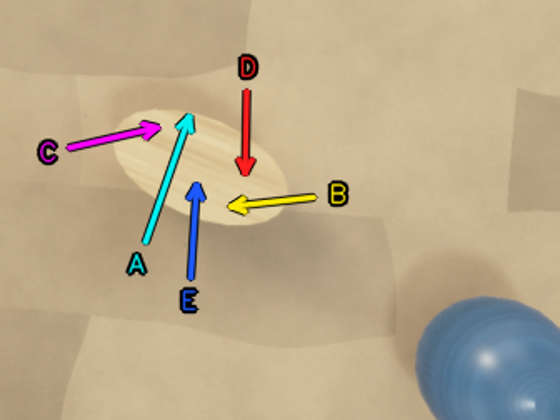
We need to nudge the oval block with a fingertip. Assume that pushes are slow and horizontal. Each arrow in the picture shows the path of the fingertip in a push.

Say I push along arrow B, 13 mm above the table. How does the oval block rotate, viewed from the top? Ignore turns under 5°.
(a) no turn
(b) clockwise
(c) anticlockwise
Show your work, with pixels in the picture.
The push goes from (313, 197) to (231, 206).
In the picture, it goes mostly left.
The center of mass is at (198, 166).
The push's line passes below the center of mass.
Pushing left, below the center of mass, turns it clockwise.
Answer: b
